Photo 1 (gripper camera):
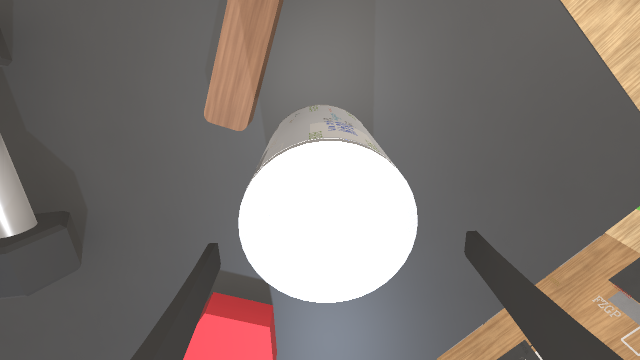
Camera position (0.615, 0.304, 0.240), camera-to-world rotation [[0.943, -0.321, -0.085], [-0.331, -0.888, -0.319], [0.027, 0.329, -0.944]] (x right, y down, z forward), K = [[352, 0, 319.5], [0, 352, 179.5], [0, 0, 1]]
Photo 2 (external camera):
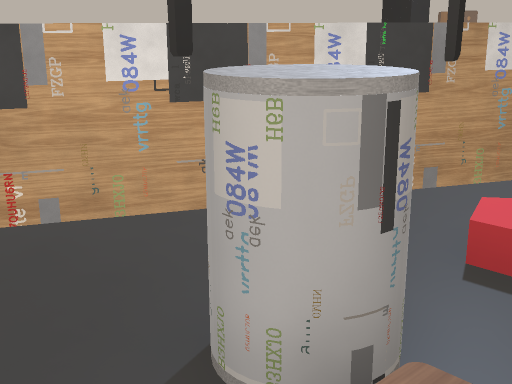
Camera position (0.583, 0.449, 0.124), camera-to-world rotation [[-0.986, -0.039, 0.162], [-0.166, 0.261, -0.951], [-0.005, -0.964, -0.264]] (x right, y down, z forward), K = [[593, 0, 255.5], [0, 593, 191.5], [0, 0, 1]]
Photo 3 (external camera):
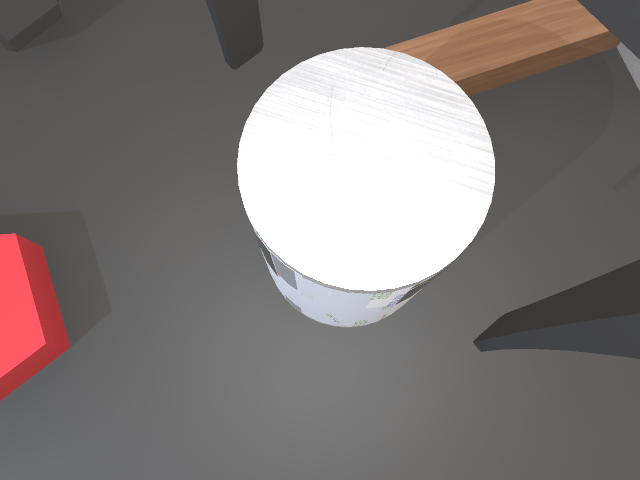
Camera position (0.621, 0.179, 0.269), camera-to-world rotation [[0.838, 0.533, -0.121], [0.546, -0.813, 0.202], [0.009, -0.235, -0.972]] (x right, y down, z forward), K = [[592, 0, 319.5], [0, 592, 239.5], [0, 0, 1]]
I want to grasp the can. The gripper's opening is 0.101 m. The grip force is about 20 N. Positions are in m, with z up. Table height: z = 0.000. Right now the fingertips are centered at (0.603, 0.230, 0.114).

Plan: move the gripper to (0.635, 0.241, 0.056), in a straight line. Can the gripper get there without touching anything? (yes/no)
no
